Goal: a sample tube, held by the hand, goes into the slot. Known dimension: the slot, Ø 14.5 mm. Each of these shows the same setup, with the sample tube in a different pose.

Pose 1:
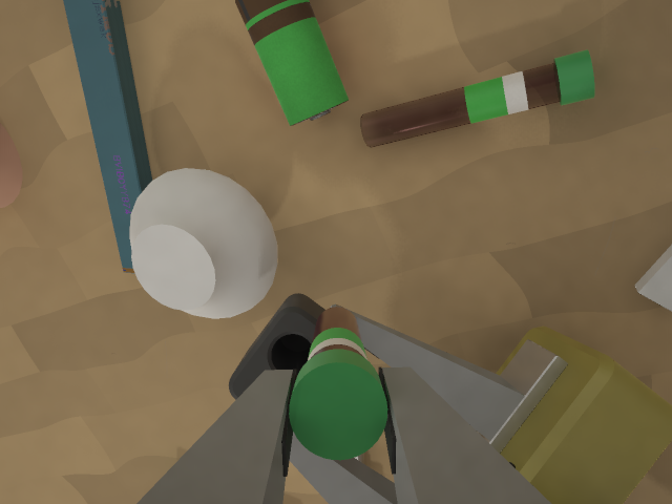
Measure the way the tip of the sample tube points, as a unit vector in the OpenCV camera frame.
[-0.01, -0.03, 1.00]

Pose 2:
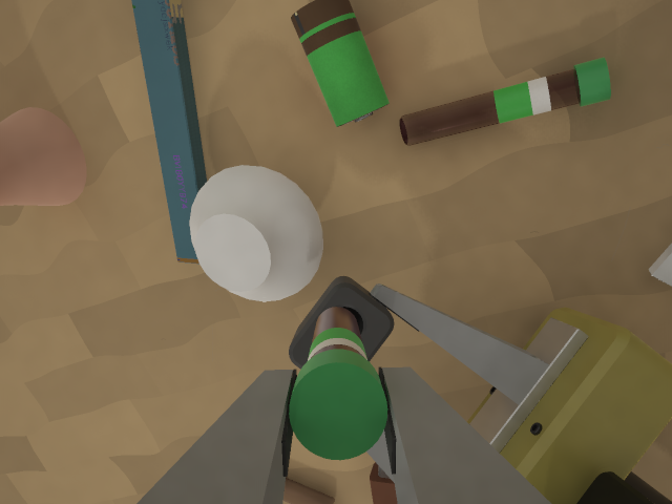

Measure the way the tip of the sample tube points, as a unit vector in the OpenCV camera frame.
[-0.01, -0.03, 1.00]

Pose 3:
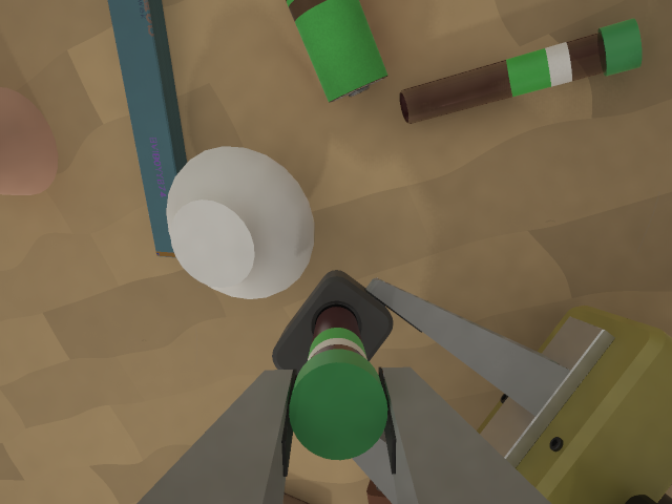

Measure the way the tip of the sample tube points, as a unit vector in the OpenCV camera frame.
[-0.01, -0.03, 1.00]

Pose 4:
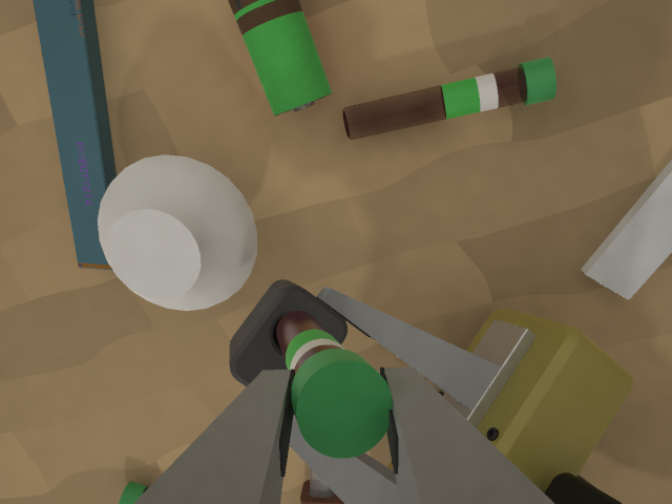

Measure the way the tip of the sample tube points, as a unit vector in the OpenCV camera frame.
[-0.18, -0.02, 0.98]

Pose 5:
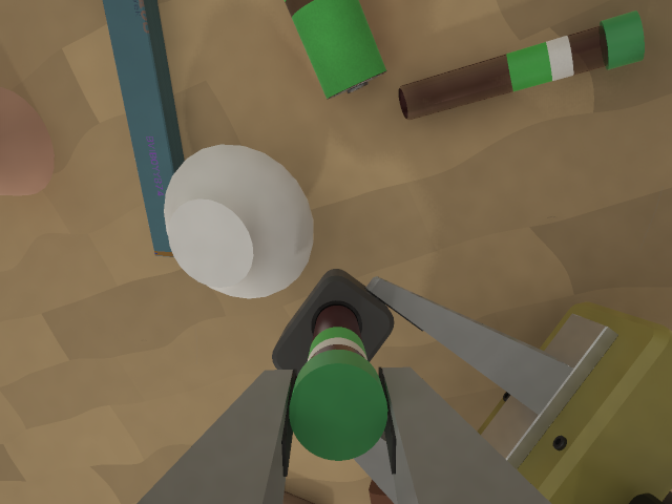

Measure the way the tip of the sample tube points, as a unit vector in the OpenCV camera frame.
[-0.01, -0.04, 1.00]
